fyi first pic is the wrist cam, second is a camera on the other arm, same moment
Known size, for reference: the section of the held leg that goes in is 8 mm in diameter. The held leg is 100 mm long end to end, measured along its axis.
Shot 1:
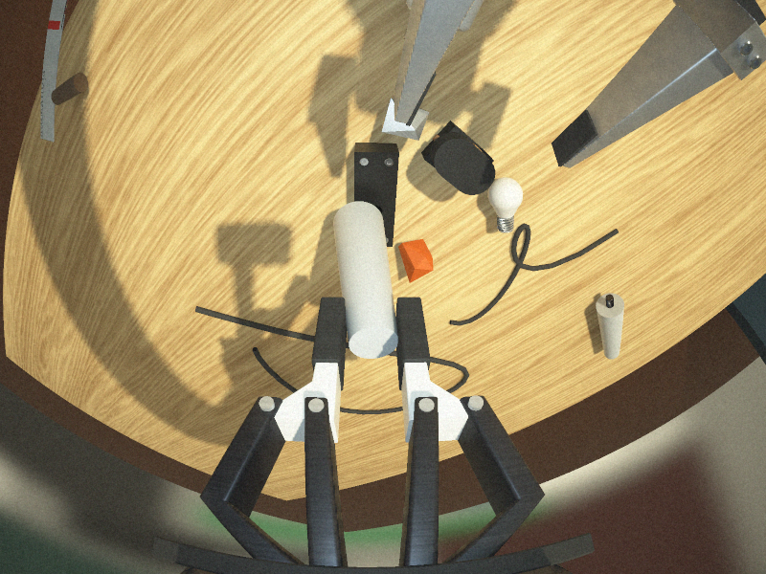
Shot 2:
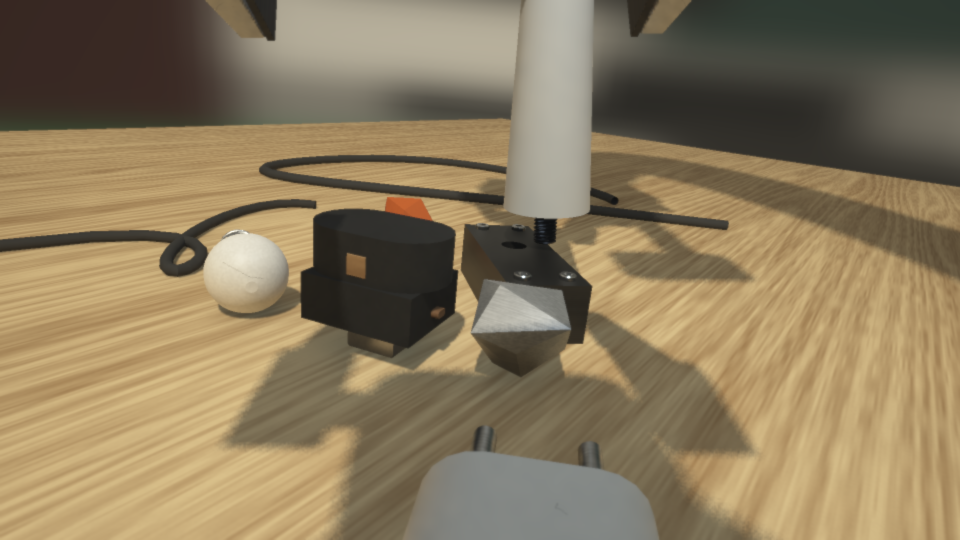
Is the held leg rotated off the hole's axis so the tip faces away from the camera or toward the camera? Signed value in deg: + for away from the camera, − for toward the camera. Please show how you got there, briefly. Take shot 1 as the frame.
Tip at (357, 213)
50 mm back along its center line: (363, 263)
If it were straight, that would be at (355, 263)
The difference has a component of 0.4 px away from the camera
At about 1.66 px/mm, that's 0.4 / 1.66 = 0.2 mm
Its back end leans asin(0.2 / 50) = 0° that way
Answer: 0
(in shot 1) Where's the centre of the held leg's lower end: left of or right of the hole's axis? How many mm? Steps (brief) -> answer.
Tip at (357, 213), hole at (375, 211)
Gap along the axis ≈ 1.5 mm
Pushed straight in, it lands at (357, 212)
Its miss has a component of 18.1 px left
Scale that way ≈ 1.66 px/mm
Offset = 18.1 / 1.66 = 10.9 mm
Answer: left, 10.9 mm
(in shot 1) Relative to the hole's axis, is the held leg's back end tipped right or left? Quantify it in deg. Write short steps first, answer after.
Tip at (357, 213)
50 mm back along its center line: (363, 263)
If it were straight, that would be at (355, 263)
The difference has a component of 8.1 px right
At about 2.08 px/mm, that's 8.1 / 2.08 = 3.9 mm
Its back end leans asin(3.9 / 50) = 4° that way, so its tip points left
Answer: right, 4°
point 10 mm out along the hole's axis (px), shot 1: (375, 219)
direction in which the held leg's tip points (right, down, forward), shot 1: [-0.12, -0.64, 0.76]
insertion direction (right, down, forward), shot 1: [-0.04, -0.64, 0.77]
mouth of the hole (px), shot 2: (514, 245)
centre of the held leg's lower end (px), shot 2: (544, 241)
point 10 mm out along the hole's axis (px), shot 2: (517, 216)
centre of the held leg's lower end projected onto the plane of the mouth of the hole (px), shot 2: (544, 245)
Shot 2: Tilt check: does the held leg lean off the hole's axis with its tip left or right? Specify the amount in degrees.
right, 4°
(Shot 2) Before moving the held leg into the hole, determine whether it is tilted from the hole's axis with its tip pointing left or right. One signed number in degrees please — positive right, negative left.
4
